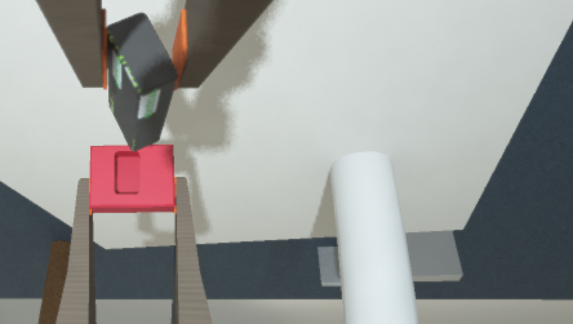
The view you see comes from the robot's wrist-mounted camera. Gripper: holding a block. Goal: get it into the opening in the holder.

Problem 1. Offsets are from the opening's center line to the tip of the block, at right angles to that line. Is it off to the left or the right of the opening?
right
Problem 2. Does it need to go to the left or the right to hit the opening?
left
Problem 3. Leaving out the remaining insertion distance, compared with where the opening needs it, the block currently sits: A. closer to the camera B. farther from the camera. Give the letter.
B
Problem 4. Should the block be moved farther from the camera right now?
No
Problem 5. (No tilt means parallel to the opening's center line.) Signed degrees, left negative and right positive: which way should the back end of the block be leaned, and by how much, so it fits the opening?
-5°
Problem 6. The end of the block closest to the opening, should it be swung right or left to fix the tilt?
It should be swung right.
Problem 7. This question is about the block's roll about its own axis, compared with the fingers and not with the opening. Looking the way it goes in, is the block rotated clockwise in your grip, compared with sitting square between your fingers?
No
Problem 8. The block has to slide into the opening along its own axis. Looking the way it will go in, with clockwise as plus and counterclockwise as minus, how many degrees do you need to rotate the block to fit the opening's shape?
+25°
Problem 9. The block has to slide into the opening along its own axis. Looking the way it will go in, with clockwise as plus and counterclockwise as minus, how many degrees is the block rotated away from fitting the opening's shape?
-25°
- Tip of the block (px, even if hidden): [134, 121]
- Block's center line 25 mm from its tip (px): [136, 96]
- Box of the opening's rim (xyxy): [113, 150, 140, 194]
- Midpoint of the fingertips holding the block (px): [139, 69]
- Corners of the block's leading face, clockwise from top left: [108, 104], [135, 92], [160, 139], [132, 152]
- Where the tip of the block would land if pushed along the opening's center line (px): [138, 165]
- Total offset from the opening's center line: 8 mm
